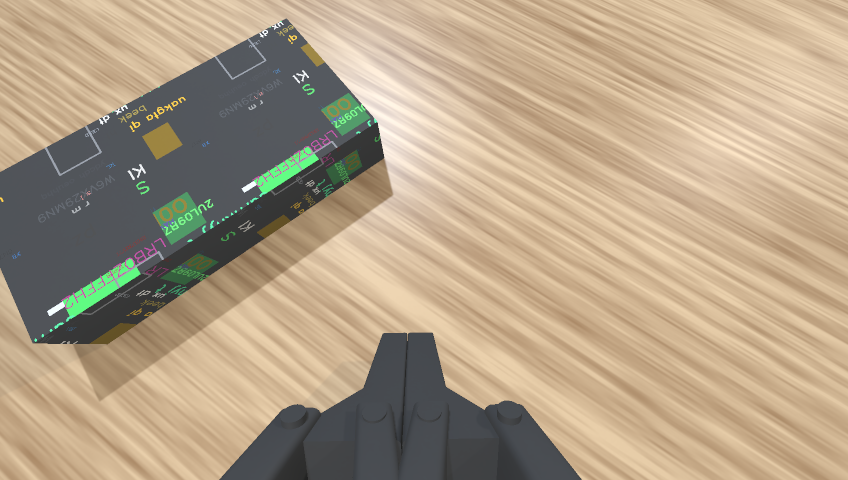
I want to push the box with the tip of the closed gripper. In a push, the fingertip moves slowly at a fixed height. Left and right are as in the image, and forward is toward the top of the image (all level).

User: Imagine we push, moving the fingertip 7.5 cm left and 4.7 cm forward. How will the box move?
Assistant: It slides, and turns clockwise by about 25° (seen from above).
